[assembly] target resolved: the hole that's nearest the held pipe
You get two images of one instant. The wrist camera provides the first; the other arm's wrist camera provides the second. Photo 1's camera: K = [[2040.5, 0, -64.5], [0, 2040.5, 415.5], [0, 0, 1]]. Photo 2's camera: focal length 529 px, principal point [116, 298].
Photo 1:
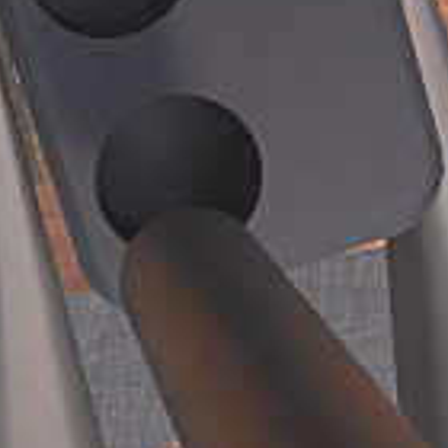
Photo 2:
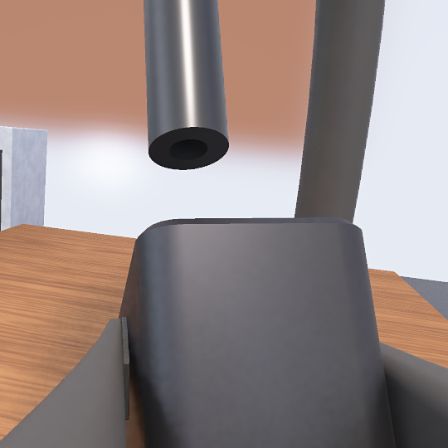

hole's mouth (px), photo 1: [178, 178]
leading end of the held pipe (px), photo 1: [192, 280]
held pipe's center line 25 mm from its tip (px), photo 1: [225, 335]
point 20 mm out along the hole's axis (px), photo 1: [199, 211]
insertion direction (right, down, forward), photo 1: [0.01, -0.28, 0.96]
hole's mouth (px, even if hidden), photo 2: [199, 243]
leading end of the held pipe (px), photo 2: [188, 150]
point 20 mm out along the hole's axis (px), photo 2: [192, 152]
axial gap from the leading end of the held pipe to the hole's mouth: 0.016 m
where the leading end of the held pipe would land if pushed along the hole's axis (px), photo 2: [193, 229]
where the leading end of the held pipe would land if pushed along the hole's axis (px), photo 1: [176, 248]

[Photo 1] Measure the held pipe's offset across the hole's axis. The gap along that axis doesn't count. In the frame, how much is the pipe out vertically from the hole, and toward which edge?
8 mm, toward the bottom edge

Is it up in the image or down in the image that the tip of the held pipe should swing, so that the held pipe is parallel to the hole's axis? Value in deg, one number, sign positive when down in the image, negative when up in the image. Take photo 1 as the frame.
-0.8

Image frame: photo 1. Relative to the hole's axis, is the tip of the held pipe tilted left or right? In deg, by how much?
left, 0.6 degrees

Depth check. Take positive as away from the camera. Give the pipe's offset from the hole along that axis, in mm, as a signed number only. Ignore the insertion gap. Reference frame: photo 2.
-8

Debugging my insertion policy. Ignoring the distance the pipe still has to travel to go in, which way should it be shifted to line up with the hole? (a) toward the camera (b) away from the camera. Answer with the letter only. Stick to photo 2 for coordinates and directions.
b
